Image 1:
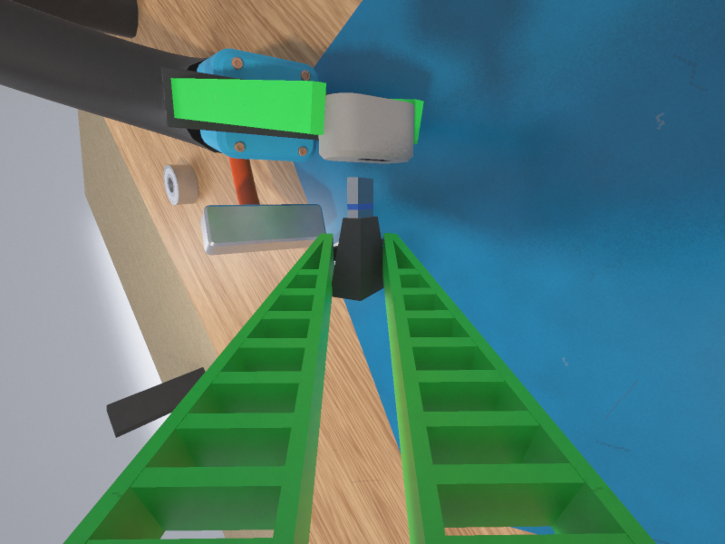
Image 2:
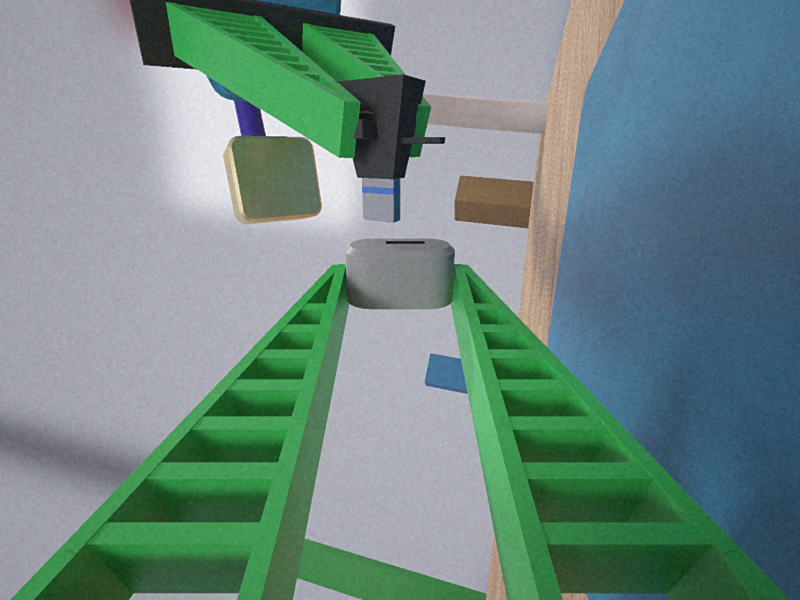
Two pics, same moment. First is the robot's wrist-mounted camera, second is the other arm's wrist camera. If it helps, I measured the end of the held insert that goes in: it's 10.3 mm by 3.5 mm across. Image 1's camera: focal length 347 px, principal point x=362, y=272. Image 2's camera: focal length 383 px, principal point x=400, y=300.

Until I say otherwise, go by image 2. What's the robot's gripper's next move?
Roll the held insert 31.9 deg counterclockwise, as seen from its back end. Shift the held insert 6.6 mm right and 2.9 mm toward the camera. Then guide it straight in.

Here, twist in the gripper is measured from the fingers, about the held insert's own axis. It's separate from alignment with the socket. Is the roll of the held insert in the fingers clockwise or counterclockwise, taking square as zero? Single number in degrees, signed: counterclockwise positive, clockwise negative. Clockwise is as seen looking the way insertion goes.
27.7

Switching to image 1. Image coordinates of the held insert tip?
x=360, y=178

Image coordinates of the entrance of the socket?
x=374, y=160

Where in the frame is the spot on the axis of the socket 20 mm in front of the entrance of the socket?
x=374, y=225

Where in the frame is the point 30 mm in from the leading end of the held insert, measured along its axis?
x=360, y=276

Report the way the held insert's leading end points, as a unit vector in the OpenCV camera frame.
[0.00, -0.98, -0.21]

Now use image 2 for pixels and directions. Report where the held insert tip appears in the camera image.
x=381, y=220

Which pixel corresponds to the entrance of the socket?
x=405, y=242

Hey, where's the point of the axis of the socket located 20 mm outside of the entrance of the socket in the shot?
x=405, y=167

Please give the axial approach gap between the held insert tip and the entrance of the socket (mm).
5.7 mm

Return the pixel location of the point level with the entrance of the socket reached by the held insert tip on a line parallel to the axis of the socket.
x=381, y=240

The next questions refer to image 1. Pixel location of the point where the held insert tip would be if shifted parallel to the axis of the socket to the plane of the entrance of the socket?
x=360, y=157
